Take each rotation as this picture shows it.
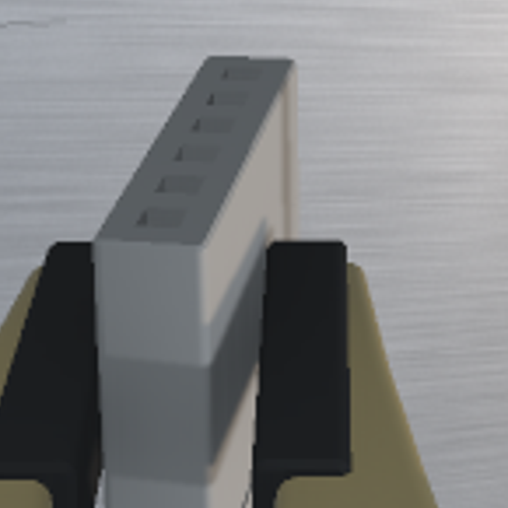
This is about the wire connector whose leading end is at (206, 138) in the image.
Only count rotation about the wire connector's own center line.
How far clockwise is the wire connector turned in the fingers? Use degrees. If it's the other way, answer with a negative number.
+9

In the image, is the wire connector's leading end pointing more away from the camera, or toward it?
toward
